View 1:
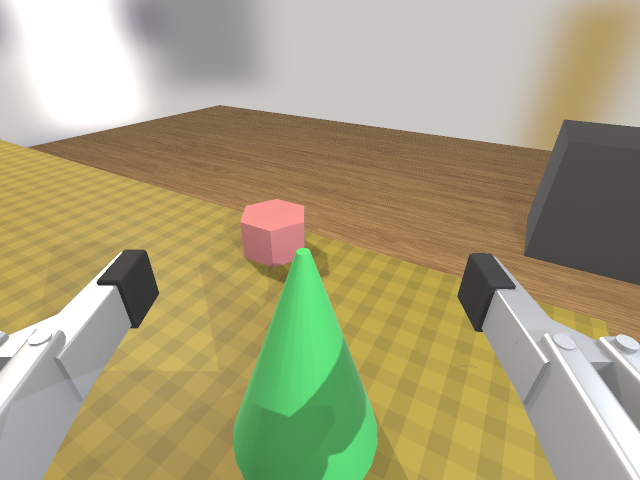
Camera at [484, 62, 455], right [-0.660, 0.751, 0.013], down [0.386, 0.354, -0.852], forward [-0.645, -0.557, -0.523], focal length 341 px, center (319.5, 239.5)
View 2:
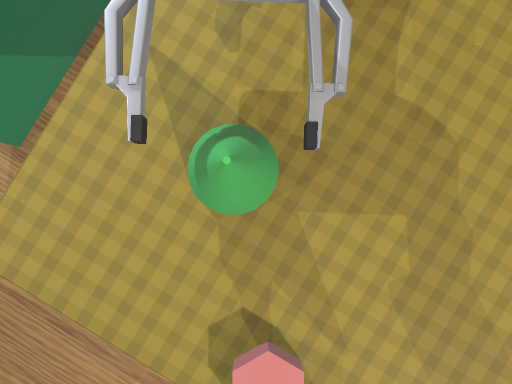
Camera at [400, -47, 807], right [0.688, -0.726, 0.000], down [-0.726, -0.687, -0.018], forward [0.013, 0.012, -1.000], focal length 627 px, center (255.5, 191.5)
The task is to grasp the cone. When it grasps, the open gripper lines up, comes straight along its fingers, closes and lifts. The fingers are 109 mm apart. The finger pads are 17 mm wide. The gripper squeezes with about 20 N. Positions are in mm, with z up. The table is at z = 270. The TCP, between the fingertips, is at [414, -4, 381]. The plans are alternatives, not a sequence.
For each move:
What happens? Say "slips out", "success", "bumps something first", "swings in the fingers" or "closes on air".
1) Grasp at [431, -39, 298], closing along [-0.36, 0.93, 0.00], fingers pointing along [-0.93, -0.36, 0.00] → bumps something first
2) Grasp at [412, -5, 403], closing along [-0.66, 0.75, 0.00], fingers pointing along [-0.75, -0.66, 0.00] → closes on air
